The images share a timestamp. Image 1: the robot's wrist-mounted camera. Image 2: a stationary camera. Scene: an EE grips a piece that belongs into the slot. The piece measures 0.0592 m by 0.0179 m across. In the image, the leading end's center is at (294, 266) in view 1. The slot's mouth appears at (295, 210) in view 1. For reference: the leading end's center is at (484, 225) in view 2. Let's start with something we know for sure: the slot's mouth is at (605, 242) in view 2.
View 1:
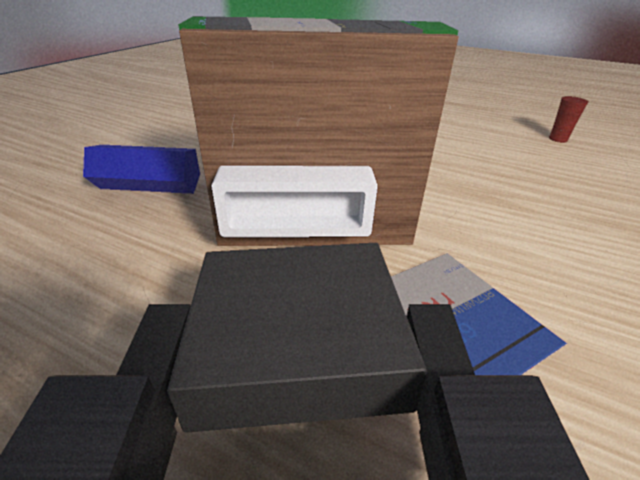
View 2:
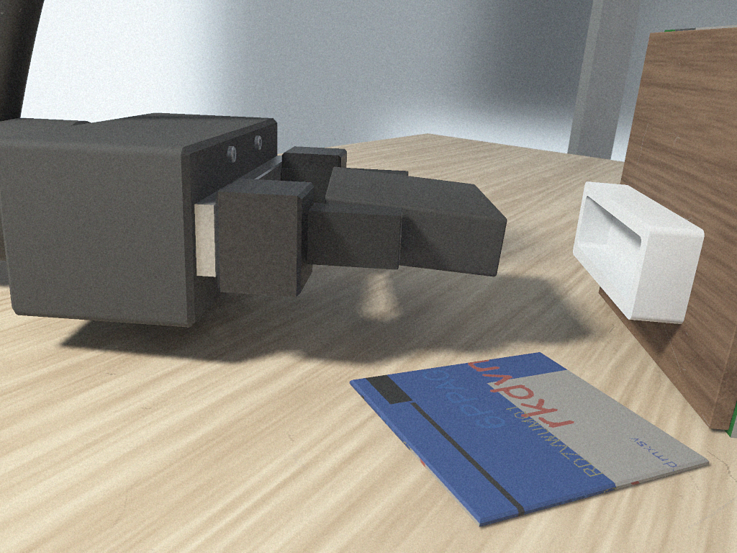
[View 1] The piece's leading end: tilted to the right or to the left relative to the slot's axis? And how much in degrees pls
3° left

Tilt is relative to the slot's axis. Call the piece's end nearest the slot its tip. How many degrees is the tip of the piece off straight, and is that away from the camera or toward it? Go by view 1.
3°, away from the camera

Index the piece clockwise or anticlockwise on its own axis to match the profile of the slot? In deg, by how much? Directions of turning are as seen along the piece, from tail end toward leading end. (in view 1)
1° clockwise

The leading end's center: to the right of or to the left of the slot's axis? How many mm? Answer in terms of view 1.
0.1 mm left

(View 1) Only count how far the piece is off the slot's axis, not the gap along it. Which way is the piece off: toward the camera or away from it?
Toward the camera, 2.1 mm.

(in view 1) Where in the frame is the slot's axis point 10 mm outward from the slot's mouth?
(295, 223)

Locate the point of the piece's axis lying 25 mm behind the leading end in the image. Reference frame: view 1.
(297, 318)

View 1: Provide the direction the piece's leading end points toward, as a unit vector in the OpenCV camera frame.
[-0.09, -0.56, 0.82]

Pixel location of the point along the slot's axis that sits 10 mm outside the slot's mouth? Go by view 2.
(574, 239)

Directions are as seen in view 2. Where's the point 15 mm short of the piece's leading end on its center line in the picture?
(439, 220)

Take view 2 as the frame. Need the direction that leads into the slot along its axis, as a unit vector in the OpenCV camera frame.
[1.00, 0.09, -0.02]

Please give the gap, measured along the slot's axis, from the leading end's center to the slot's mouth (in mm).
40.1

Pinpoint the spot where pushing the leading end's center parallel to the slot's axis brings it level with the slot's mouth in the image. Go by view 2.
(606, 236)

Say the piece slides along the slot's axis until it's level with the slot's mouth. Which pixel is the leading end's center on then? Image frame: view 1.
(295, 206)
